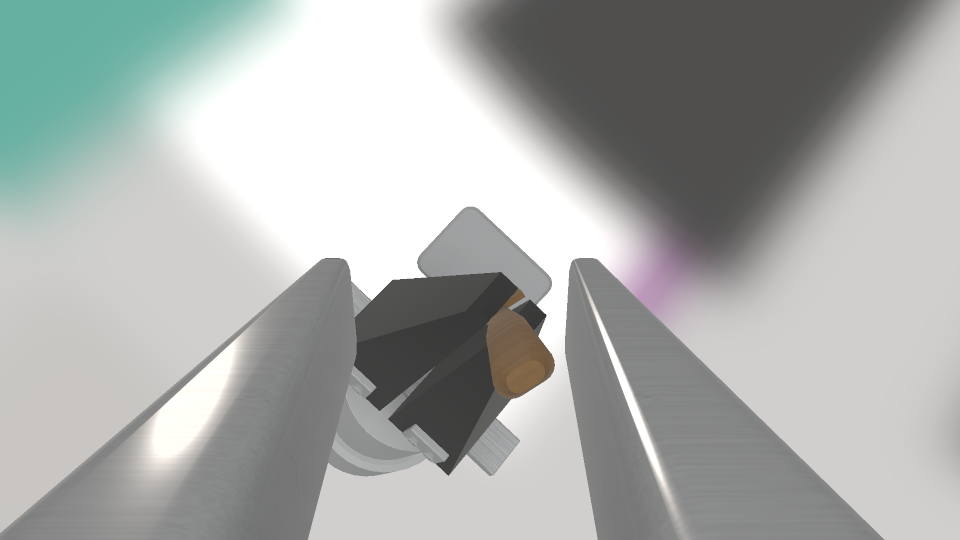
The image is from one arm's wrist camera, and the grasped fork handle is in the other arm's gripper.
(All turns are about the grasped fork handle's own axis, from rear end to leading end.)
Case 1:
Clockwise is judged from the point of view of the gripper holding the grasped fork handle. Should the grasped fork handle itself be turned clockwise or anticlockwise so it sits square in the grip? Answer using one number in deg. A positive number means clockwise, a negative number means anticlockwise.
14
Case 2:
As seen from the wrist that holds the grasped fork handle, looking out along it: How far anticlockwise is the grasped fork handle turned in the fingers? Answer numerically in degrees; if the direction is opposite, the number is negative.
14
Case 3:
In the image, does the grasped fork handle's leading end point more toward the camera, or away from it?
toward
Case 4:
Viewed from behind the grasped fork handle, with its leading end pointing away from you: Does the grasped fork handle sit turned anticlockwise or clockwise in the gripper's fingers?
anticlockwise
